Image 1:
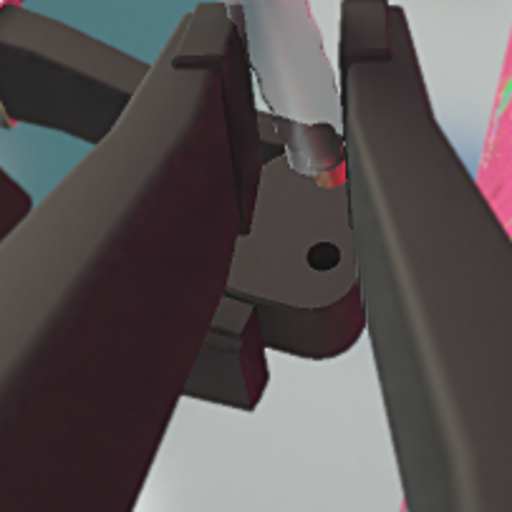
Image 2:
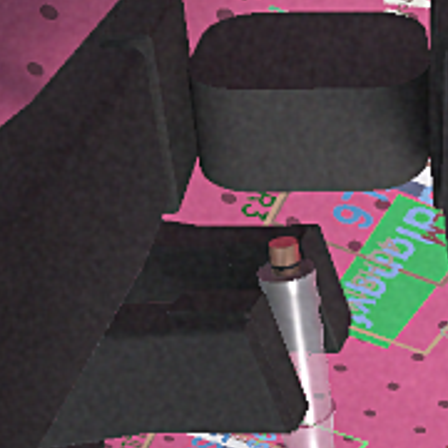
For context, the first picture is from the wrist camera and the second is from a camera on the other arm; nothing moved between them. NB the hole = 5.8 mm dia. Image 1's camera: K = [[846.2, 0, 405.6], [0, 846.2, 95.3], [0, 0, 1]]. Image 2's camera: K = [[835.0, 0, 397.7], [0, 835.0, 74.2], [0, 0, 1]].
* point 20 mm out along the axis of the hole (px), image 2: (293, 231)
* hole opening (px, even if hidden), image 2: (285, 126)
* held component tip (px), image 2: (282, 242)
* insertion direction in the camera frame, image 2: [-0.01, -0.89, -0.45]
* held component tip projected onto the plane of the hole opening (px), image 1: (343, 276)

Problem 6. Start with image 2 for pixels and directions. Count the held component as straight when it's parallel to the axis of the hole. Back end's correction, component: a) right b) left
b

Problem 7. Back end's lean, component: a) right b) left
a

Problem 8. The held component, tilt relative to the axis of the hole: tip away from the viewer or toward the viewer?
away

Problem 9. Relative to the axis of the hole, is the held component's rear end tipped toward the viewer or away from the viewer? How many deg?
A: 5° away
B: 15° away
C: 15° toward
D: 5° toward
C
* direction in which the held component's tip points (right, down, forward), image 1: [0.23, 0.79, 0.57]
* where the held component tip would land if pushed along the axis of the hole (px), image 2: (271, 112)
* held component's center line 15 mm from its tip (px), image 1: (301, 94)

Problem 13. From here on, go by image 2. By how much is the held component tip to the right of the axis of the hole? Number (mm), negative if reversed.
-2.0
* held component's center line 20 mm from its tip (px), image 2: (296, 347)
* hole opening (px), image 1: (323, 256)

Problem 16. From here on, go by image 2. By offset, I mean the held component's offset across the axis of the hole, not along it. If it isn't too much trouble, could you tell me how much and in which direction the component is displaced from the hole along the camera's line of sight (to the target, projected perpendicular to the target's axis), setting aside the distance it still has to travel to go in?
5.0 mm away from the camera
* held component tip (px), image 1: (332, 176)
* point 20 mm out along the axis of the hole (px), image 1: (313, 180)
